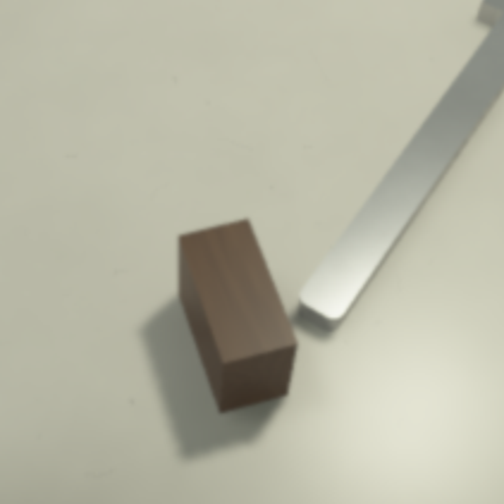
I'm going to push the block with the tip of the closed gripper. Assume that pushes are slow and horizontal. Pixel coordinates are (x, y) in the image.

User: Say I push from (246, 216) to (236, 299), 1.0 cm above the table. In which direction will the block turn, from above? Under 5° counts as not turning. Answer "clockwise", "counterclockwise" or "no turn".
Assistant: no turn
